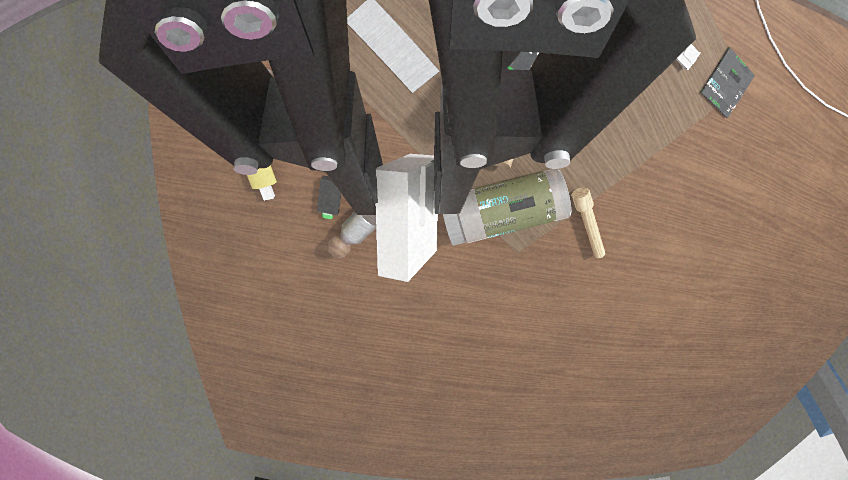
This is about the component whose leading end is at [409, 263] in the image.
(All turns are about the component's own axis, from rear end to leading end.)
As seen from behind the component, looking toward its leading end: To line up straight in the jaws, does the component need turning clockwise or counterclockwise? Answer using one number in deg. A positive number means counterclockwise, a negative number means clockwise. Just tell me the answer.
21
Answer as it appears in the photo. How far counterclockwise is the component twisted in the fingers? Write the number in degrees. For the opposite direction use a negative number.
-21
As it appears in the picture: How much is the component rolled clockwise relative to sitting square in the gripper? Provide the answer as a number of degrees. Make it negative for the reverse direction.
21
